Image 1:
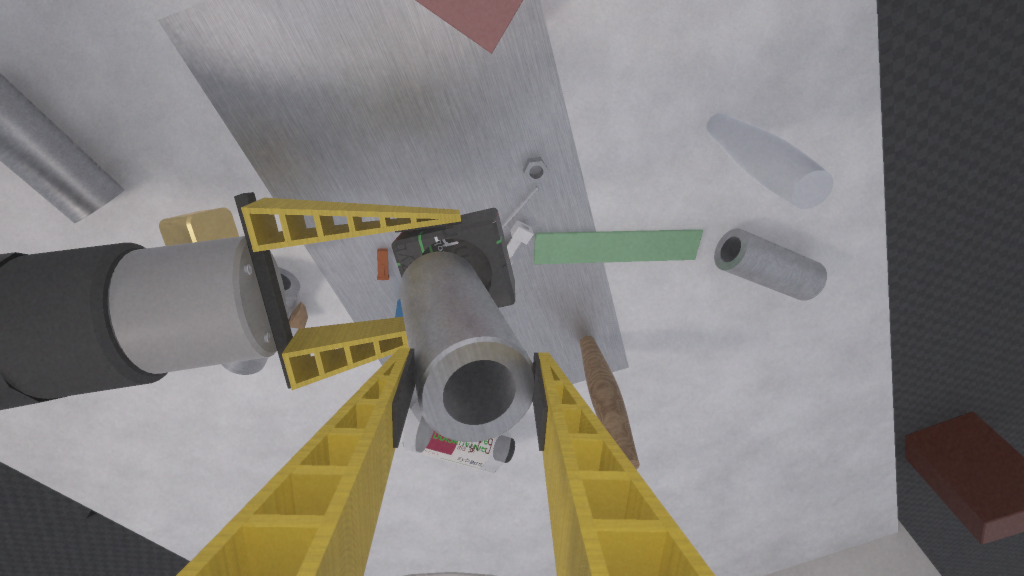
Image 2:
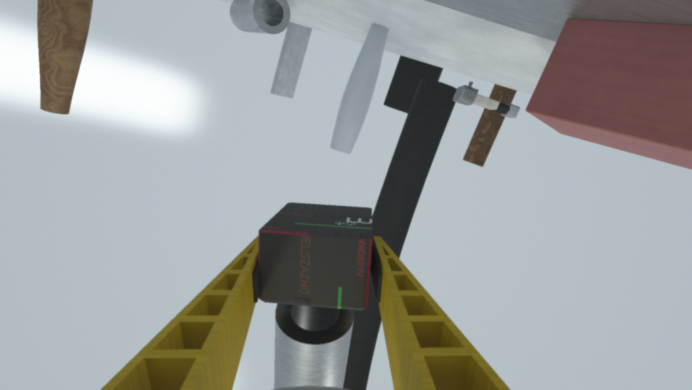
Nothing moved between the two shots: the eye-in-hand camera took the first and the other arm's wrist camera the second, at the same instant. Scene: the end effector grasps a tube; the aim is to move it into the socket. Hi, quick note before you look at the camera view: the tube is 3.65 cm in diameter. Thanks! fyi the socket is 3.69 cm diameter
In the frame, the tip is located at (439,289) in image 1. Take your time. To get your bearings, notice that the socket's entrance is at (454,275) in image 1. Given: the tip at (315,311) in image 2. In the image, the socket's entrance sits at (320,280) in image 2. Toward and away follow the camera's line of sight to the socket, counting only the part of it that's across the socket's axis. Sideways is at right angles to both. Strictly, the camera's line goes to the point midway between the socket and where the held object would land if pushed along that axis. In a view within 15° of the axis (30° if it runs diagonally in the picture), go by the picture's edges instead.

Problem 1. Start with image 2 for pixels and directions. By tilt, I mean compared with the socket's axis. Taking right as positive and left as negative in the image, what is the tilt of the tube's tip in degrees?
2.3°
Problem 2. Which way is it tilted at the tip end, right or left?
right
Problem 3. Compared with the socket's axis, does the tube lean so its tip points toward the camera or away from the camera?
Toward
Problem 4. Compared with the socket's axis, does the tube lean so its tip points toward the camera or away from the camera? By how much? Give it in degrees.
Toward, 15.2°
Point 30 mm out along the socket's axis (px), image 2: (318,336)
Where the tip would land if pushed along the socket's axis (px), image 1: (443,280)
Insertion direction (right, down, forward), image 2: [0.05, -0.98, -0.20]
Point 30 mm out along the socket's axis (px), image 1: (446,297)
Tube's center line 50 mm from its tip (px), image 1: (457,336)
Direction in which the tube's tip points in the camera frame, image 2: [0.11, -0.89, -0.45]
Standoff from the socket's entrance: 13.0 mm
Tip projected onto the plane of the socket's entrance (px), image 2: (316,285)
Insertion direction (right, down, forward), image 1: [0.00, -0.34, 0.94]
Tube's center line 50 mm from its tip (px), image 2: (309,380)
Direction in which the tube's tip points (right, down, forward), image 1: [-0.27, -0.34, 0.90]
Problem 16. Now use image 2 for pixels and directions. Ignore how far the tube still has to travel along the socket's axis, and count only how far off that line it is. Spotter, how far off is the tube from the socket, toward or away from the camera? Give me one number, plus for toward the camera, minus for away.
+5.5 mm
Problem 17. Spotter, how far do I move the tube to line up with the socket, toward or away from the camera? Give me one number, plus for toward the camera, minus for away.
-5.5 mm
